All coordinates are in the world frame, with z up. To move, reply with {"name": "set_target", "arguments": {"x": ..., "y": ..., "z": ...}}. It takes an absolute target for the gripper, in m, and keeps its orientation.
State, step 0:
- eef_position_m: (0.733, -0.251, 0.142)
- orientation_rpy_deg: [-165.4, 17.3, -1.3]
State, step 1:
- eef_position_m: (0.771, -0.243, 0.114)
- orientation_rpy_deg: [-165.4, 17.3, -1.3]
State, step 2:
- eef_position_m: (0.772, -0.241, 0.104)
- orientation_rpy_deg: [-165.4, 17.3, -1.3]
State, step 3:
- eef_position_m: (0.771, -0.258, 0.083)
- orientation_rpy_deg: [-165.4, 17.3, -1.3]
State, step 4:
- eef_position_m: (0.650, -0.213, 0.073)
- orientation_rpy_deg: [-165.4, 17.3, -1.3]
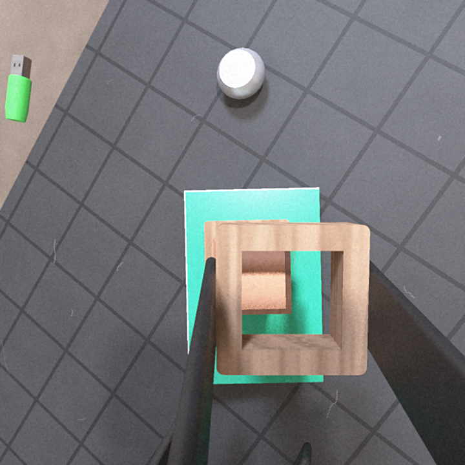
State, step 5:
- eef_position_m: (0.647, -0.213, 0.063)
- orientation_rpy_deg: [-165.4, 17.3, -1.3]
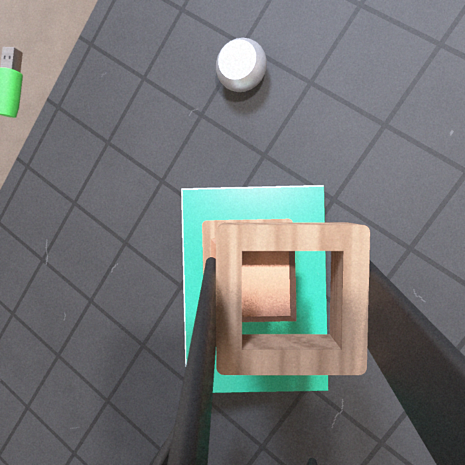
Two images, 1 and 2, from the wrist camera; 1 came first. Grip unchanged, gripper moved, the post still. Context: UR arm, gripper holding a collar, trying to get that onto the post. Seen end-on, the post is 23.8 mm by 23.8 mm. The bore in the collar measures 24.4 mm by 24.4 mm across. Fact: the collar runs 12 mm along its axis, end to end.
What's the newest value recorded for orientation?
[-165.4, 17.3, -1.3]
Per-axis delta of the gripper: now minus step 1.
(-0.124, 0.030, -0.051)
